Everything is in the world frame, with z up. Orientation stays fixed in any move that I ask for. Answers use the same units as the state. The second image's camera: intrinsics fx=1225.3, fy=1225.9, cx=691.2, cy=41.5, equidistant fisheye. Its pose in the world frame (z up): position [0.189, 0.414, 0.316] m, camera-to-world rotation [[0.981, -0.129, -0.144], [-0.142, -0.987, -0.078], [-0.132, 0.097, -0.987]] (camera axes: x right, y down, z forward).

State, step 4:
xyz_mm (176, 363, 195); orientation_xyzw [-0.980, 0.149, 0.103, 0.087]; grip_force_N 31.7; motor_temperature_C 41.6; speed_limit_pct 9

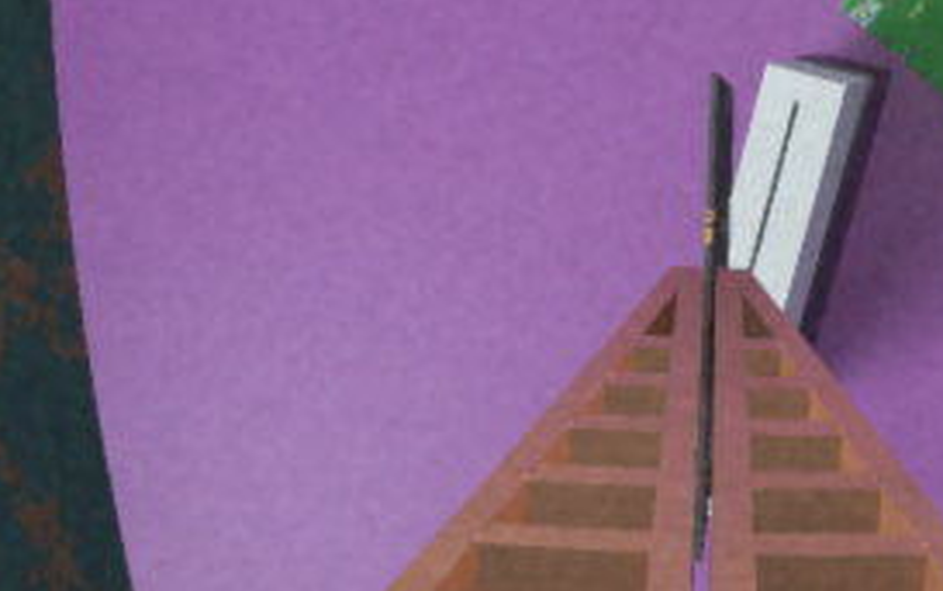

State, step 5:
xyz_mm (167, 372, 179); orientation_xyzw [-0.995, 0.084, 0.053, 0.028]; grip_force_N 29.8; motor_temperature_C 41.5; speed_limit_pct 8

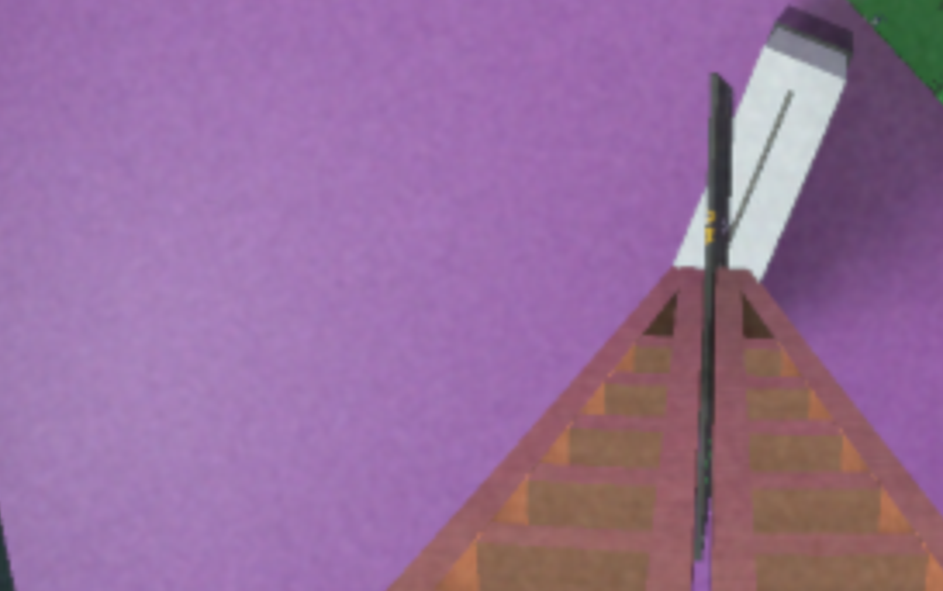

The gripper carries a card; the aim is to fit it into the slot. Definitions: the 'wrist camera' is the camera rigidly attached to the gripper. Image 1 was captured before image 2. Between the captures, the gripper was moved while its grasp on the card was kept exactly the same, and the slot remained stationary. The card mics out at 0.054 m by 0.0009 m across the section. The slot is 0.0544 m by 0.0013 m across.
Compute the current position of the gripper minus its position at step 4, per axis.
(-9, 9, -16)

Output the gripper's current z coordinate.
179 mm

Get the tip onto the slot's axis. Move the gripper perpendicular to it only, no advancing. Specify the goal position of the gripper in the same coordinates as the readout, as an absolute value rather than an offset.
(166, 371, 179)
